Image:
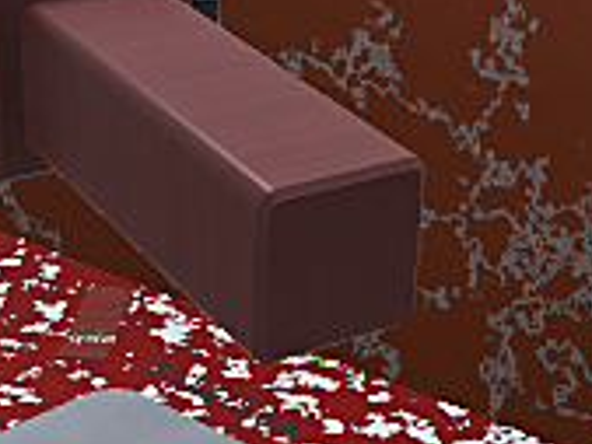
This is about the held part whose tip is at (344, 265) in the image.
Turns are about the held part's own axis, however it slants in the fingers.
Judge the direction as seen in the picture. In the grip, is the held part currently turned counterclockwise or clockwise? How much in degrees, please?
Counterclockwise, 6°
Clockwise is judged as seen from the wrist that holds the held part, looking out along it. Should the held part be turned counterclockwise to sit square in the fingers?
Yes
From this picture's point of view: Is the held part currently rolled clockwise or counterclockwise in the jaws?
Counterclockwise
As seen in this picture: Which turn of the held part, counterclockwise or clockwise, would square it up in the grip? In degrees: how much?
Clockwise, 6°
